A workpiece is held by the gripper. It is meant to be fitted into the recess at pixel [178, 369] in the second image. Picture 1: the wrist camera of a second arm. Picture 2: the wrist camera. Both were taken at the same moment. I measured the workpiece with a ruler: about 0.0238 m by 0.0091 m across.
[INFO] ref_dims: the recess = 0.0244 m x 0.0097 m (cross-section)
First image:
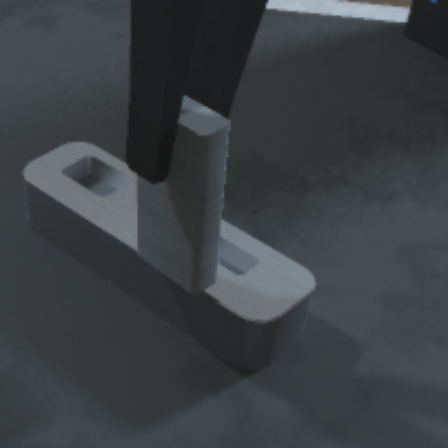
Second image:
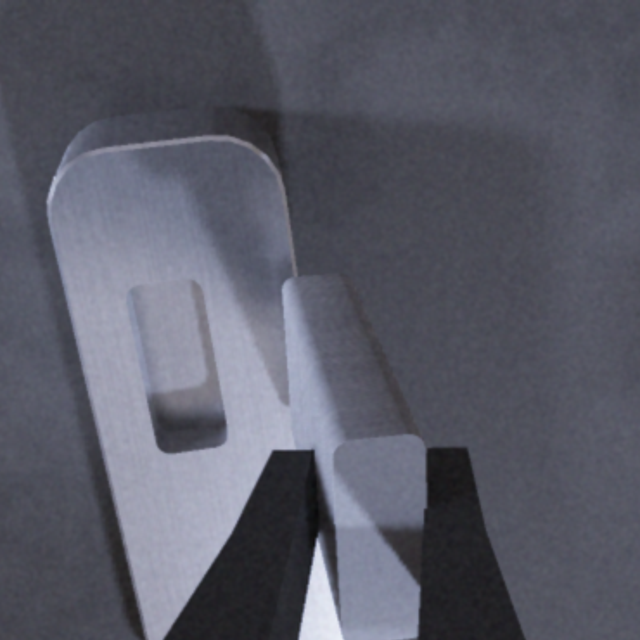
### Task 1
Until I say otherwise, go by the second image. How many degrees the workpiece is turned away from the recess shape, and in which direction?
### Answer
4° clockwise
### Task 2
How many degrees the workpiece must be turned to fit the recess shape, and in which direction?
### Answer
4° counterclockwise
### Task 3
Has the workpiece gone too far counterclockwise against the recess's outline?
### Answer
No
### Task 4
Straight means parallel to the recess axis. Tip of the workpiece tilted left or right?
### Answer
Left
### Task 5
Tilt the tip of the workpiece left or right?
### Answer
Right
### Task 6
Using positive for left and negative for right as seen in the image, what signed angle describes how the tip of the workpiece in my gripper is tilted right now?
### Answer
3°
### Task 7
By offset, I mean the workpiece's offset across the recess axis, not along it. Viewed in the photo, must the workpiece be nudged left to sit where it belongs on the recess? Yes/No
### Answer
Yes
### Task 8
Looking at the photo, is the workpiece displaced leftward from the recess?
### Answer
No
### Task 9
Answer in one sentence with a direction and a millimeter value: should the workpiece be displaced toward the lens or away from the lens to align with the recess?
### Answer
It should be displaced 1.4 mm away from the lens.
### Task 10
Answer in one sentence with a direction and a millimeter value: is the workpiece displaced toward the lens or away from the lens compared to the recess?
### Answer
It is displaced 1.4 mm toward the lens.
